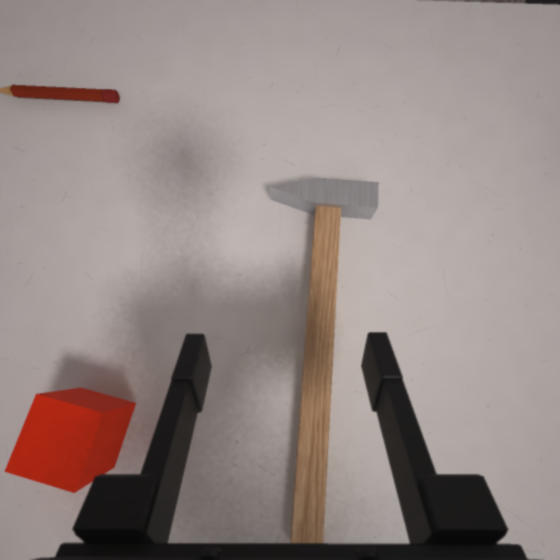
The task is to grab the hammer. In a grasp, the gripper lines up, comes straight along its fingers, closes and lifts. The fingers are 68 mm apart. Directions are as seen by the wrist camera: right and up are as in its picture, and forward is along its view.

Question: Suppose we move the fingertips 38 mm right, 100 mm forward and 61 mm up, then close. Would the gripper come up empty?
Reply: No
